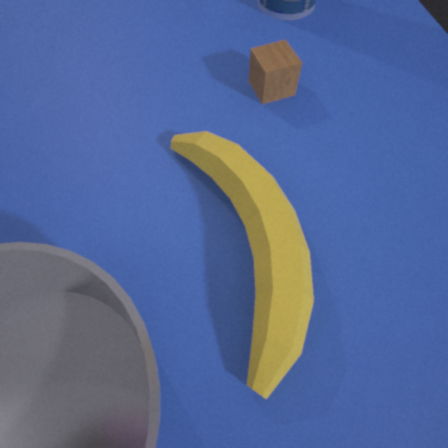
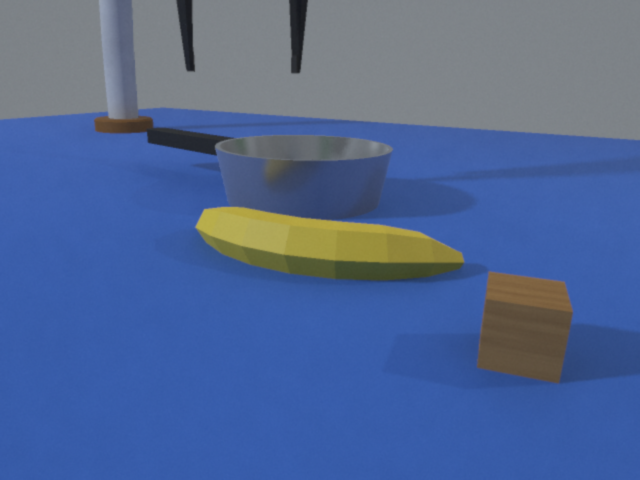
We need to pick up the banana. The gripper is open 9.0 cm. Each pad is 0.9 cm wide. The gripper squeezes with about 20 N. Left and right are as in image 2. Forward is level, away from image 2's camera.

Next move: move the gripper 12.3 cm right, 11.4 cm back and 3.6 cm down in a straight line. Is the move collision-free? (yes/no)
yes
